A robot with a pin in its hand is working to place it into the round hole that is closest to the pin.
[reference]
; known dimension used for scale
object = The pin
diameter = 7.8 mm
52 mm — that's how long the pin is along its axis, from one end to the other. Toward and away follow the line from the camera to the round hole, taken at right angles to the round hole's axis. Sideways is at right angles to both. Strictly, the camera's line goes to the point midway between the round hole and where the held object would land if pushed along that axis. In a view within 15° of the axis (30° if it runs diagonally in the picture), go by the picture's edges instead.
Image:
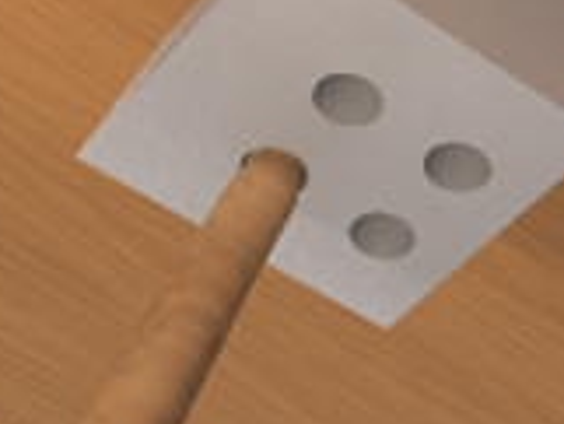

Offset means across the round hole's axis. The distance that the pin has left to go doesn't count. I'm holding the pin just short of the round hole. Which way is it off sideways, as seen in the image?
Left.
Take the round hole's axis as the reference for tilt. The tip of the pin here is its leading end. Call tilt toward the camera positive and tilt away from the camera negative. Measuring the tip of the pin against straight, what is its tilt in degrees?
+3.4°
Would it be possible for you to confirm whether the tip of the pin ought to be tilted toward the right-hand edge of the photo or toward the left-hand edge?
It ought to be tilted toward the left-hand edge.
